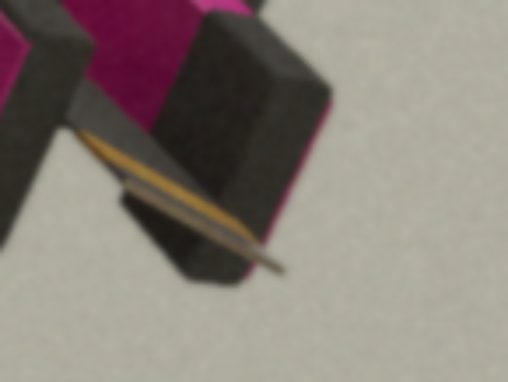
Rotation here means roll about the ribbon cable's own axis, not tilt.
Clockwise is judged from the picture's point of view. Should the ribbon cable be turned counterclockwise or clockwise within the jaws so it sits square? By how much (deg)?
Counterclockwise, 17.1°
